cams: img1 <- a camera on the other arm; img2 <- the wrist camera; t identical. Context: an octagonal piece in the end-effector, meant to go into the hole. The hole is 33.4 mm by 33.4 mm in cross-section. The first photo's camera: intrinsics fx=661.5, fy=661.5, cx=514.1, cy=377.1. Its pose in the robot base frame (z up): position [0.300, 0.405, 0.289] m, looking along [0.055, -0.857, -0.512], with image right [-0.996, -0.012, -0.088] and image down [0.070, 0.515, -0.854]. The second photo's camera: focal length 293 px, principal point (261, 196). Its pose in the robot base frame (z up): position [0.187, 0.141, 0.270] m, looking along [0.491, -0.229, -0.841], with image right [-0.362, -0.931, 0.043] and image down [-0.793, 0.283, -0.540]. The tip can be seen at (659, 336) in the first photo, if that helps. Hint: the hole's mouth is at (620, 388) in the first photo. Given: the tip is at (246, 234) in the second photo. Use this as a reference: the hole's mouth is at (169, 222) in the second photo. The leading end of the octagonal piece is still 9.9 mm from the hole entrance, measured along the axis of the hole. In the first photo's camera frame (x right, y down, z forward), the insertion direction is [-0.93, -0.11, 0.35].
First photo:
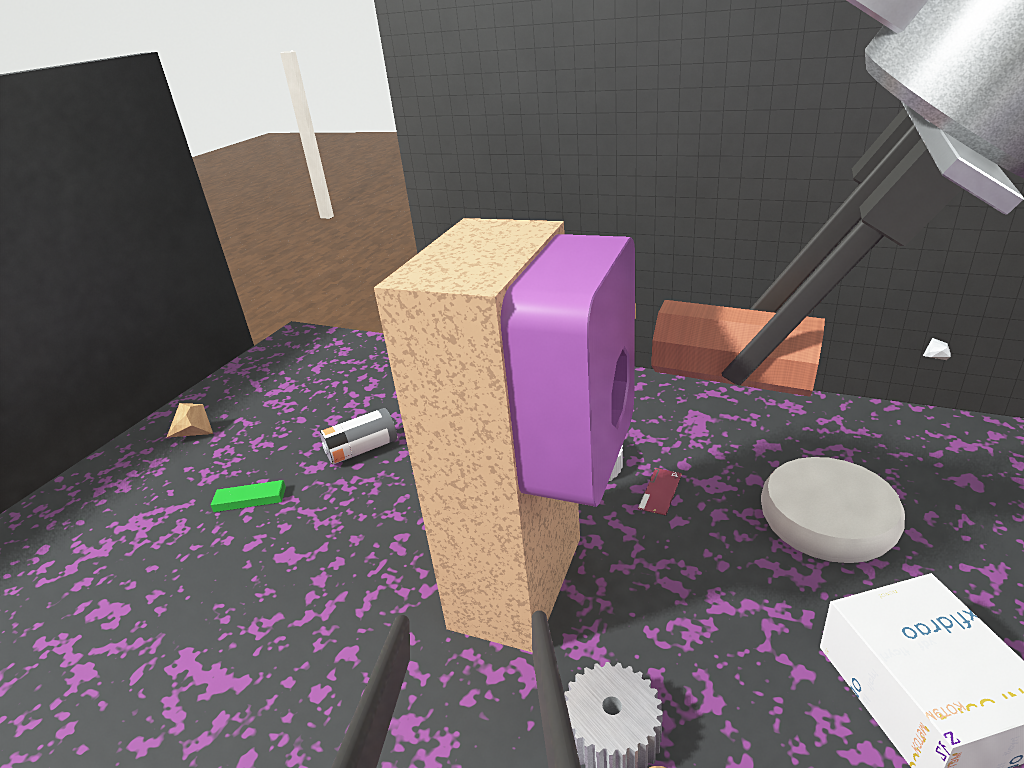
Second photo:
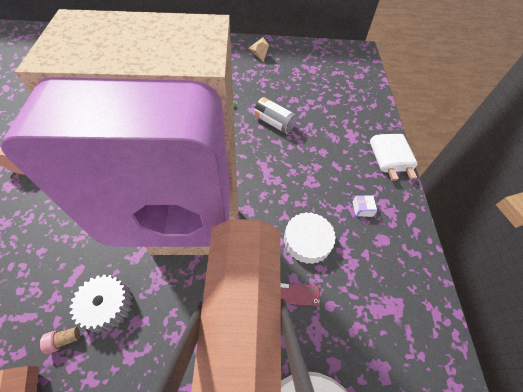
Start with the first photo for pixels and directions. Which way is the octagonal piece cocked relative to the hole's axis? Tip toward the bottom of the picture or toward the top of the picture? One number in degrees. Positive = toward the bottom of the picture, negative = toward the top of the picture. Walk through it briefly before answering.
Tip at (659, 336)
50 mm back along its center line: (769, 351)
If it were straight, that would be at (770, 346)
The difference has a component of 5.7 px toward the bottom of the picture
At about 2.2 px/mm, that's 5.7 / 2.2 = 2.6 mm
Its rear end leans asin(2.6 / 50) = 3° that way, so its tip points toward the top of the picture
=> -3
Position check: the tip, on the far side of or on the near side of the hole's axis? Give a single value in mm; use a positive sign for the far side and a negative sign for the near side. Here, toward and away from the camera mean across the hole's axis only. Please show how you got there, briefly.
The first photo: tip at (659, 336), hole at (620, 388)
The second photo: tip at (246, 234), hole at (169, 222)
Let g be the gap along the axis, d the offset away from the first photo's camera, and s the offset downward in the first photo
s ≈ -25.8 mm
In the first photo it looks 15.6 mm out along the axis: 0.98 g + 0.19 d + 0.01 s = 15.6
In the second photo it looks 37.4 mm across the axis (right is positive): 0.97 d - 0.24 s = 37.4
Solving: g = 9.9 mm, d = 32.2 mm
=> 32.2
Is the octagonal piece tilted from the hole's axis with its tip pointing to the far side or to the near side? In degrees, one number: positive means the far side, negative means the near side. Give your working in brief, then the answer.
If it were straight, the octagonal piece would be seen about 82° from end-on
It's seen about 80° from end-on
Its rear end leans 82 - 80 = 2° to the near side, so its tip points to the far side
=> 2
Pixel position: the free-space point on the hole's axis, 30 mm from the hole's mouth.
(689, 396)
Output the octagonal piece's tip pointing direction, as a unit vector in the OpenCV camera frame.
[-0.92, -0.16, 0.37]
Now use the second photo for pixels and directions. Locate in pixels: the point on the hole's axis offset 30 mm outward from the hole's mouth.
(159, 278)
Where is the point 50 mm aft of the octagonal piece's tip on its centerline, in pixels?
(239, 346)
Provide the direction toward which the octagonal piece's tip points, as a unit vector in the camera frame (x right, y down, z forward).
[0.03, -0.86, 0.51]
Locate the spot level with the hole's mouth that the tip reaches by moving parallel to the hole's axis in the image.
(246, 216)
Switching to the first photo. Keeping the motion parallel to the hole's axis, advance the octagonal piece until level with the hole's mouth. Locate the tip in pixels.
(639, 334)
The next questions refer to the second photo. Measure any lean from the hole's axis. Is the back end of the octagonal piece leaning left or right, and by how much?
Left, 3°
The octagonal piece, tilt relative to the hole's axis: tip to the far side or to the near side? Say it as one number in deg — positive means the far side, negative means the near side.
-2
